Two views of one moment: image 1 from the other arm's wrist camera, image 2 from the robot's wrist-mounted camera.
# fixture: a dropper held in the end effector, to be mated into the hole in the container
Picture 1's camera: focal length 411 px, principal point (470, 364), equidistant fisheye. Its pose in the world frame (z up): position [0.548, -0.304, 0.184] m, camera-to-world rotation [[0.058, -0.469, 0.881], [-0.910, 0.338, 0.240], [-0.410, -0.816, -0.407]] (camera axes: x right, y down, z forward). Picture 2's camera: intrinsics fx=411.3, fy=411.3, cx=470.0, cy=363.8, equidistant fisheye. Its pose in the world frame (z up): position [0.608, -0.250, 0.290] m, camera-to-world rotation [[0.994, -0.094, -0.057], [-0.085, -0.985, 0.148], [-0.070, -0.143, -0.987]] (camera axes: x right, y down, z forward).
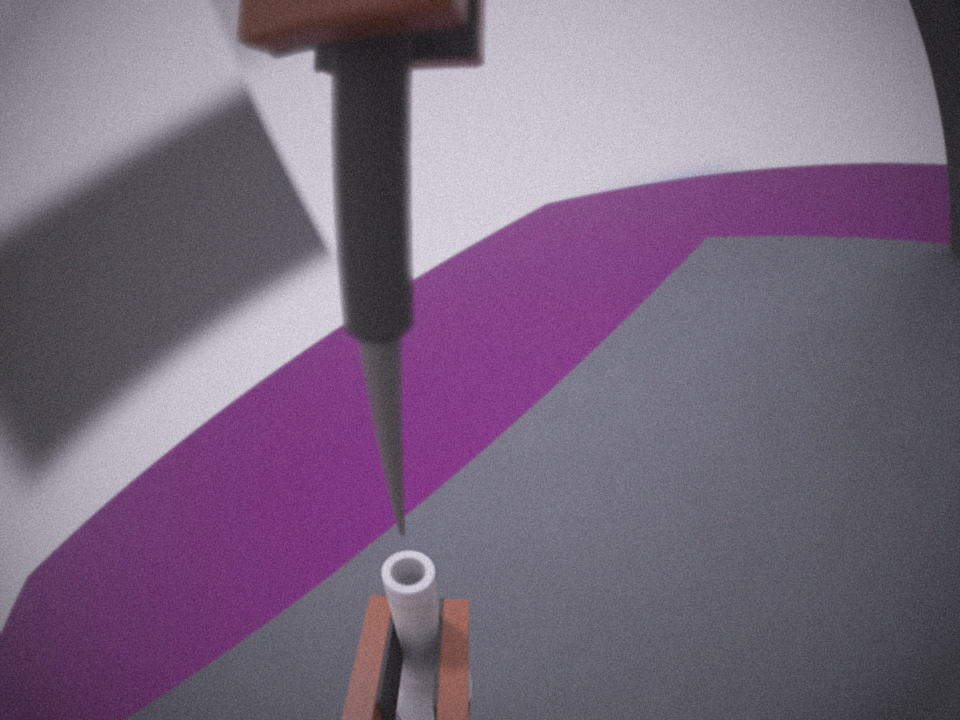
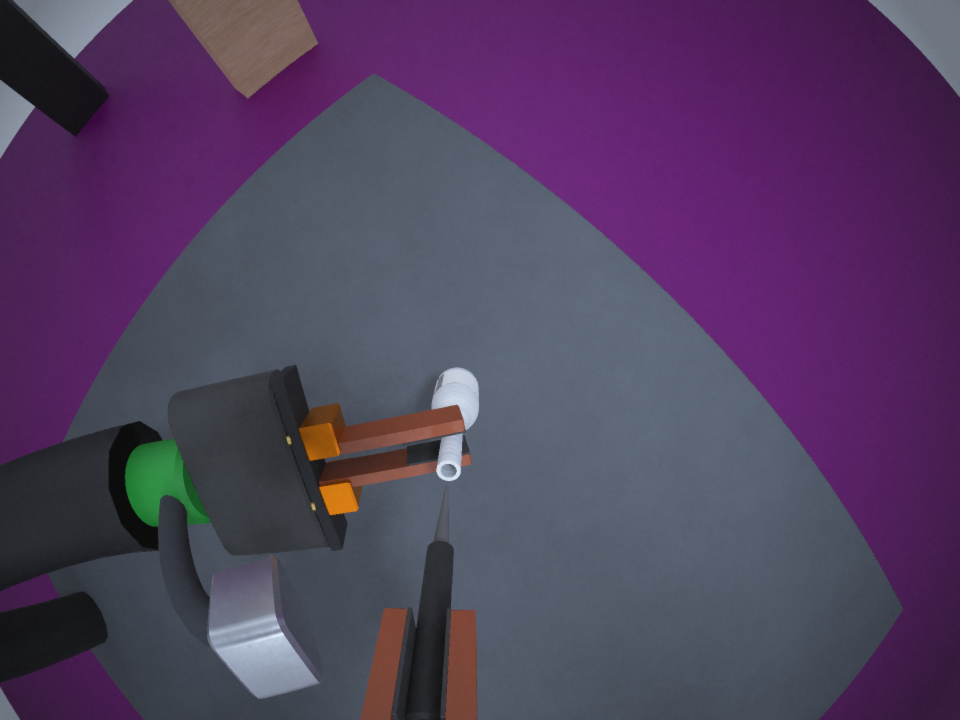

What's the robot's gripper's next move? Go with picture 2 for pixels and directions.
It's lined up and straight, so slide it straight in.
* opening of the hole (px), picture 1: (408, 571)
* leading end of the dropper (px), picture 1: (402, 533)
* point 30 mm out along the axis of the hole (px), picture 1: (389, 436)
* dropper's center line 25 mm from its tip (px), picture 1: (385, 398)
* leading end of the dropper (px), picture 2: (446, 486)
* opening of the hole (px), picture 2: (448, 470)
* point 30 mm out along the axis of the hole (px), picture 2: (443, 518)
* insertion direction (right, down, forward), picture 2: [0.01, -0.29, 0.96]
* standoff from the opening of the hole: 10.8 mm
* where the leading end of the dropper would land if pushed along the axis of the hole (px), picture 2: (448, 470)
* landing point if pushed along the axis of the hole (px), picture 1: (408, 571)
